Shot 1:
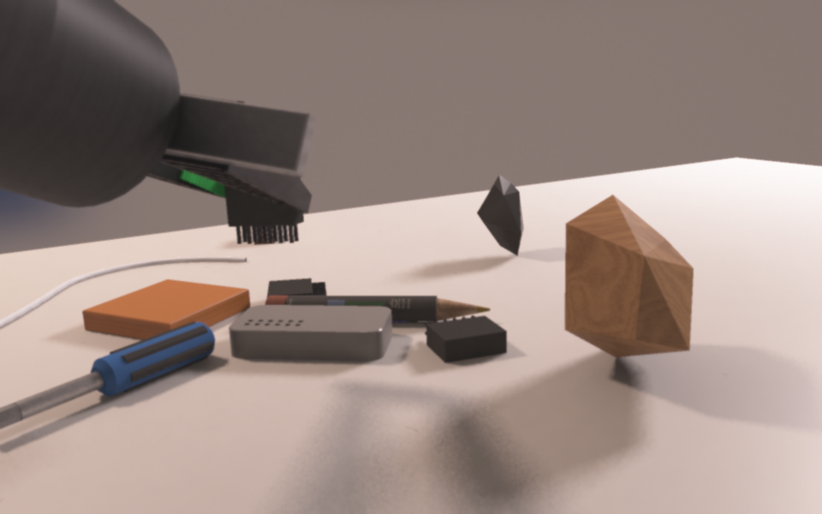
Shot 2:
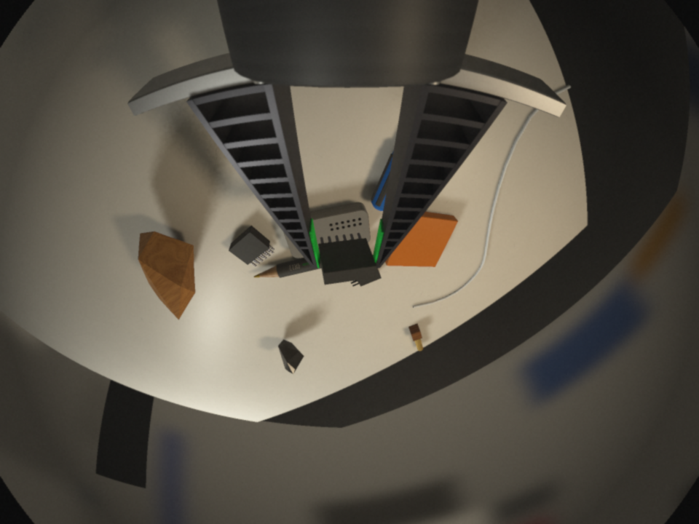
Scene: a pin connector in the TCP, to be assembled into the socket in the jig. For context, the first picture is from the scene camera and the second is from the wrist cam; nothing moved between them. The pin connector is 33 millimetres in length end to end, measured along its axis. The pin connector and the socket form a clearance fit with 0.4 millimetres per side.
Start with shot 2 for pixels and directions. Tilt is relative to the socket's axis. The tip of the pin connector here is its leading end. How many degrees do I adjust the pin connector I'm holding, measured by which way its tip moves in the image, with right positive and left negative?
2°
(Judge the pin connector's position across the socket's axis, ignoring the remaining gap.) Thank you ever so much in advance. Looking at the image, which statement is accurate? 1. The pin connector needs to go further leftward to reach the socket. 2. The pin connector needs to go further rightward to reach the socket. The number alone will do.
2
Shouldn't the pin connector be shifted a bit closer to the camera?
No
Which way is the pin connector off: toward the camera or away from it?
Toward the camera, 21.7 mm.
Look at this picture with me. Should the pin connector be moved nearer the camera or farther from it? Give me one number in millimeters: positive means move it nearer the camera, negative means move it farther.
-21.7 mm
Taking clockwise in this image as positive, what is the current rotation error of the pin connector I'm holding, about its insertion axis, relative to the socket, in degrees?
+8°
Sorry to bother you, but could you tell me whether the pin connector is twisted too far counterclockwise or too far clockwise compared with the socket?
Clockwise
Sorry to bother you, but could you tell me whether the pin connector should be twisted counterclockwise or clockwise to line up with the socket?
Counterclockwise
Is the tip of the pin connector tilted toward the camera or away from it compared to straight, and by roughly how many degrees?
Toward the camera, 5°
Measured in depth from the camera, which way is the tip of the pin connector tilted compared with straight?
Toward the camera
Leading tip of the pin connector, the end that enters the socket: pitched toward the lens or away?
Toward the lens
